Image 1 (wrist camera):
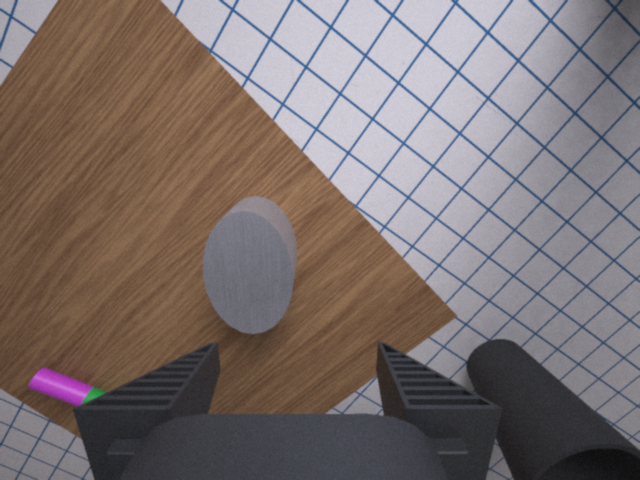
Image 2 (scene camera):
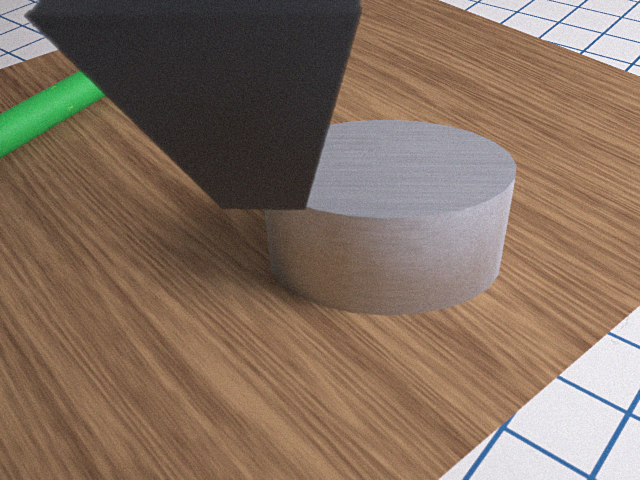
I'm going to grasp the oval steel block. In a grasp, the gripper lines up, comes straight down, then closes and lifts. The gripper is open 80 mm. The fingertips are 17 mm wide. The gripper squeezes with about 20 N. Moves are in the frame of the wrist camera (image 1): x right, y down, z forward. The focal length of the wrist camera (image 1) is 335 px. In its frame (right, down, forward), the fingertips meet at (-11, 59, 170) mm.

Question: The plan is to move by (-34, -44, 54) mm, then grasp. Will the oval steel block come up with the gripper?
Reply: Yes

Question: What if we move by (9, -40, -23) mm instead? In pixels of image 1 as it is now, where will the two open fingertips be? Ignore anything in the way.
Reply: (224, 282) and (406, 282)
